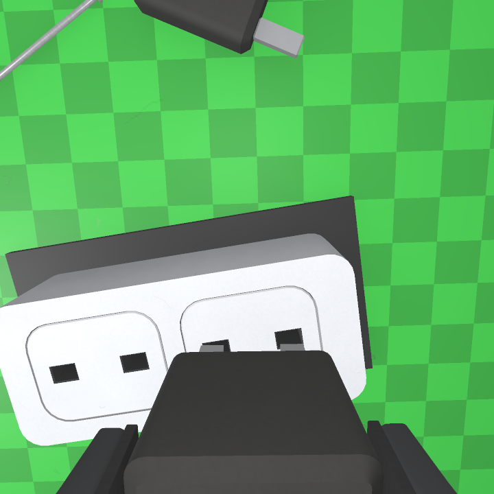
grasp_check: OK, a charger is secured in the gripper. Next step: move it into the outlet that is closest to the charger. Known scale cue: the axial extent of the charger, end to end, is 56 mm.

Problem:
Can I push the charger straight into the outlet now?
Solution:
No. Tilt the charger's rear end 2.6 degrees away from the camera, pivoting on its leading end. Turn it 8.3 degrees counterclockwise, as seen from its rear end. Move the charger 2.2 mm away from the camera. Then slide it straight in.
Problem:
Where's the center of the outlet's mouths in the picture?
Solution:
(252,344)
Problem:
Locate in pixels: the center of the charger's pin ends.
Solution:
(252,350)
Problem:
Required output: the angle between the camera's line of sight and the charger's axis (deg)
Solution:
24.0
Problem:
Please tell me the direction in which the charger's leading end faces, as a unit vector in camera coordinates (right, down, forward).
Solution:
[0.01, -0.16, 0.99]
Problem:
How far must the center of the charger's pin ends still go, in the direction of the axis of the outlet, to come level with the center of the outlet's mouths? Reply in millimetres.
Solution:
8.4 mm
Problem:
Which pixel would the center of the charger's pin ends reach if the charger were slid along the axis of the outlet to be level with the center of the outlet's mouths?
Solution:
(251,337)
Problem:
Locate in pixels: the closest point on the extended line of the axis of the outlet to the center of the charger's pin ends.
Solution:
(253,357)
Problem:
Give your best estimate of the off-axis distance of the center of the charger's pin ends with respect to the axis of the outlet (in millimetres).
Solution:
2.2
